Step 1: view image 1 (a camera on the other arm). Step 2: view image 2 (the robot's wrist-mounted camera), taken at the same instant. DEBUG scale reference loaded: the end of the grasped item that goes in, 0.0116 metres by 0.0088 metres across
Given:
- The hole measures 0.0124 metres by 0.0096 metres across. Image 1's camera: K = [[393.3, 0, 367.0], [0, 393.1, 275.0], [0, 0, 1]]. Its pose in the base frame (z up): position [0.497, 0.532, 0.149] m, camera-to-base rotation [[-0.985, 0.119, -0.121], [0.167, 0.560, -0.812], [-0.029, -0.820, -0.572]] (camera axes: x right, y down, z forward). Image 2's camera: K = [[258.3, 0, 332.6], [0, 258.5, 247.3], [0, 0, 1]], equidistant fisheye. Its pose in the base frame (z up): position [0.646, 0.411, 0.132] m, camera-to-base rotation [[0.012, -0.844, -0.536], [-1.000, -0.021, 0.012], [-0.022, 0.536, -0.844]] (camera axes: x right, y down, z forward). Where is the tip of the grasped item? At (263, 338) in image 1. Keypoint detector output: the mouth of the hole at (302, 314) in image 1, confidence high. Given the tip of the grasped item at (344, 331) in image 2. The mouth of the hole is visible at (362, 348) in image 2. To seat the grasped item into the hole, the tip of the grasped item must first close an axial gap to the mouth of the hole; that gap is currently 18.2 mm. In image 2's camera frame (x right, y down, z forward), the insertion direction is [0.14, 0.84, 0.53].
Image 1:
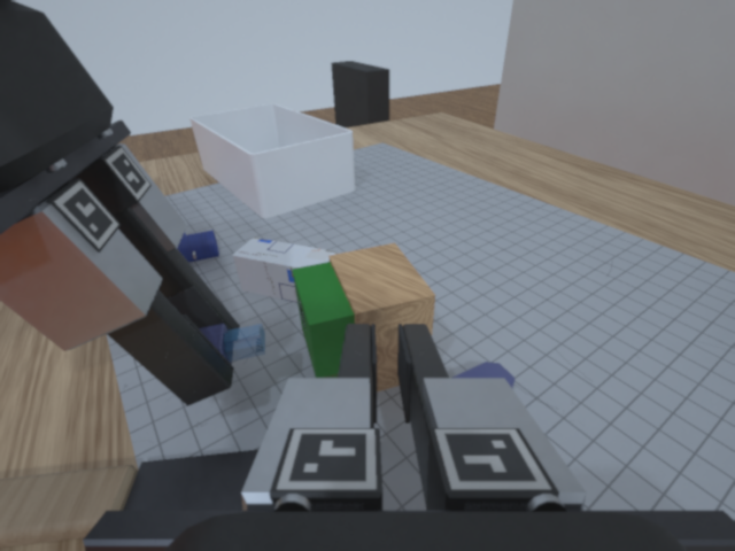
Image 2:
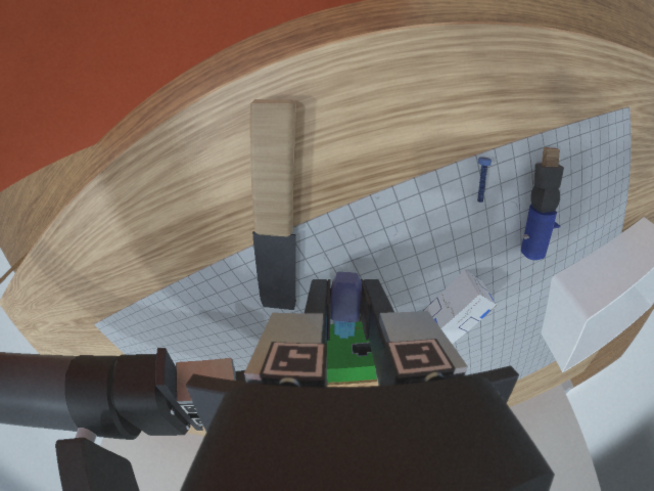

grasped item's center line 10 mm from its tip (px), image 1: (239, 343)
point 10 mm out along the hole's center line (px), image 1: (280, 319)
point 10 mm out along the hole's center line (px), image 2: (361, 339)
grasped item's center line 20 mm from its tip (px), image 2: (345, 307)
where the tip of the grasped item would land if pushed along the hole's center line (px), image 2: (347, 348)
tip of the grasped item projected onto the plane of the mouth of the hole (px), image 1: (306, 328)
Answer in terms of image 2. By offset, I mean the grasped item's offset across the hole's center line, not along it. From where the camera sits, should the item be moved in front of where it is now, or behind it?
in front
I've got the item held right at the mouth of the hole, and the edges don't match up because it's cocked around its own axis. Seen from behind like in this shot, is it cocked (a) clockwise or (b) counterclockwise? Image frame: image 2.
a
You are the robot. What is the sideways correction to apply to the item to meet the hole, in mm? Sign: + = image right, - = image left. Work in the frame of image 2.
+9.5 mm
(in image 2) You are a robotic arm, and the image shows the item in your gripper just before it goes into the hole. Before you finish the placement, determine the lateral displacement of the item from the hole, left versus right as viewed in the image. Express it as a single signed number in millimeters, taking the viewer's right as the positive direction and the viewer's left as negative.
-9.5 mm
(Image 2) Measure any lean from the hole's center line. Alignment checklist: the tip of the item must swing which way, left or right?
right
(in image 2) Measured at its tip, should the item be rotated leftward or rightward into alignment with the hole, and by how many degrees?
Rightward, 8°
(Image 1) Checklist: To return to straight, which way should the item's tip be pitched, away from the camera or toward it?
The tip should be pitched 9° away from the camera.
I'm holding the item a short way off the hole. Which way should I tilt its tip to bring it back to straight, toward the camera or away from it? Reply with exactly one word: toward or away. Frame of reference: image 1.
away
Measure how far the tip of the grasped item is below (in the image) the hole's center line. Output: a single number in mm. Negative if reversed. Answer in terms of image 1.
6.4
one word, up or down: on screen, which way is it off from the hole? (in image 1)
down
